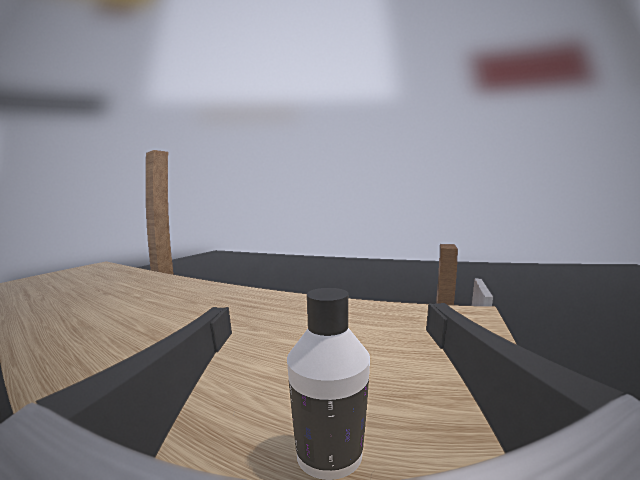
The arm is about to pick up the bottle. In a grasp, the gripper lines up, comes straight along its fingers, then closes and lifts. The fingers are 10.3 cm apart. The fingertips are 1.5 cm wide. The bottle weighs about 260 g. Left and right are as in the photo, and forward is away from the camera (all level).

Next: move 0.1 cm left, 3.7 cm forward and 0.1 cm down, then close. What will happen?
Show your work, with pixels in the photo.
Open fingertips: (246, 299) and (404, 296)
Their height above the table: 16.2 cm
Way in: clear.
The fingers overlap it by 0.4 cm from their tips.
They meet a corner or a slope.
That's too steep for friction to hold.
Answer: It slips out as the fingers close.

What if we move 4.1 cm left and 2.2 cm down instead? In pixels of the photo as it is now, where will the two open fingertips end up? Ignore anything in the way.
(172, 349) and (349, 358)

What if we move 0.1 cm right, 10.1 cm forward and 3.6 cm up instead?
(265, 233) and (386, 231)

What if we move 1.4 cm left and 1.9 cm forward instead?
(218, 307) and (392, 306)

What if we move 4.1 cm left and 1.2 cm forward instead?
(175, 308) and (348, 313)

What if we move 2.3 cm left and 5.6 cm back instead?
(136, 370) and (421, 384)

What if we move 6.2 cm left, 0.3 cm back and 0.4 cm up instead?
(132, 308) and (307, 317)

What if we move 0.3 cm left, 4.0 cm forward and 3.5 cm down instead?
(249, 344) and (397, 342)
